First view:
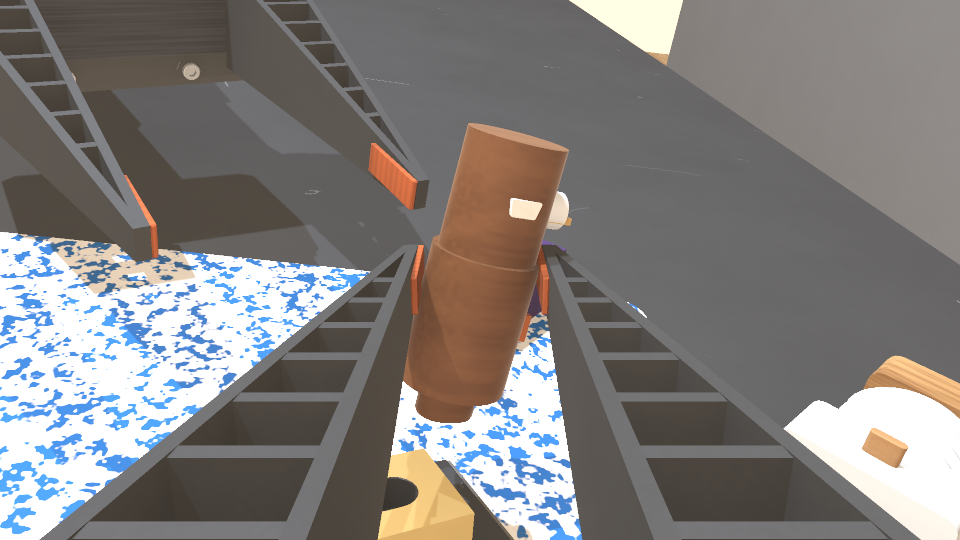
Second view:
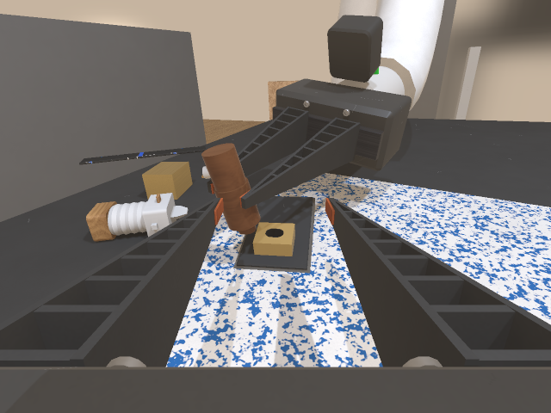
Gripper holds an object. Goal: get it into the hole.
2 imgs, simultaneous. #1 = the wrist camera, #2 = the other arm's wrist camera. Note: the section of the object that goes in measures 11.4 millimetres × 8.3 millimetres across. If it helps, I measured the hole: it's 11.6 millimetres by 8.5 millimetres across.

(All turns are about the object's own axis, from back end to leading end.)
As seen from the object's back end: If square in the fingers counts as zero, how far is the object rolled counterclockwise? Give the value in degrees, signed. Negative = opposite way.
26

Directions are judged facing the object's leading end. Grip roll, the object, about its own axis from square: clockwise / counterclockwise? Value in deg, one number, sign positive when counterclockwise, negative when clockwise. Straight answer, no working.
-26

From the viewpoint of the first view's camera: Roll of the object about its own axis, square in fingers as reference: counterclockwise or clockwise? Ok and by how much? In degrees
counterclockwise, 26°

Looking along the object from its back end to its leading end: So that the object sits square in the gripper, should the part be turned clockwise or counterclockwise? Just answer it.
clockwise
